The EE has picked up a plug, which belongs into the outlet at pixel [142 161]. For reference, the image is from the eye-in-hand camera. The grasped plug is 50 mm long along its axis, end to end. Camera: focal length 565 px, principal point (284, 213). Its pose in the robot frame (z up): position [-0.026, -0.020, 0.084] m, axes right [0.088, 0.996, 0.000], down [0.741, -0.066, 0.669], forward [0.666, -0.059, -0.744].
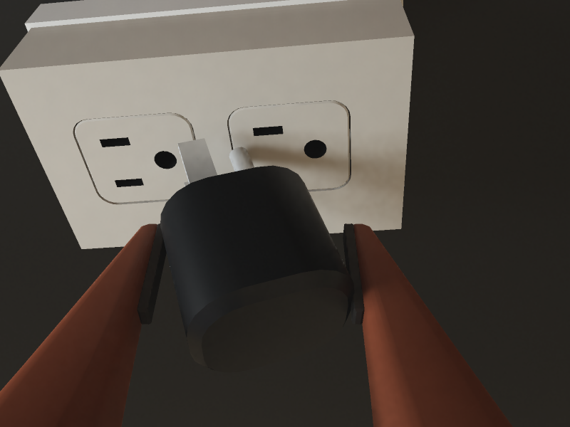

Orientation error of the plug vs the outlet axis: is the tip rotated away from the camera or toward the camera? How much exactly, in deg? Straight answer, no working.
0°
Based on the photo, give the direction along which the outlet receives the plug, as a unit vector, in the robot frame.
[0.00, 0.00, -1.00]
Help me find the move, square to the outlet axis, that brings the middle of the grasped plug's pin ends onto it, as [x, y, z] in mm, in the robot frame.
[1.4, -18.8, 0.0]
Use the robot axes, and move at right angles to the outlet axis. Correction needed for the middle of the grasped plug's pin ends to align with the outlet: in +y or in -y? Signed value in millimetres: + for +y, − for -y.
-18.8
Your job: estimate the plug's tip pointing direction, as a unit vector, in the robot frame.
[-0.13, -0.30, -0.95]
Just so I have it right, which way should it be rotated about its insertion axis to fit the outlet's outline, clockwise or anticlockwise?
Anticlockwise
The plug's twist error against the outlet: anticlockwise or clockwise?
The twist error is clockwise.
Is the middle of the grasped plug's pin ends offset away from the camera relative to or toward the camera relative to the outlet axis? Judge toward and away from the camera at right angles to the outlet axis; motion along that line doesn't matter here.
toward
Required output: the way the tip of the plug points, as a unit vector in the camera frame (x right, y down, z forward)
[-0.31, -0.71, 0.63]
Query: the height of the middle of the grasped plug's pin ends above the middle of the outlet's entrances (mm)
2.6 mm
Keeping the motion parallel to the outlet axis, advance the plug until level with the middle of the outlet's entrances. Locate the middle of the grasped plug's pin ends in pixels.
(215, 151)
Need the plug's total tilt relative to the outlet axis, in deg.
19°
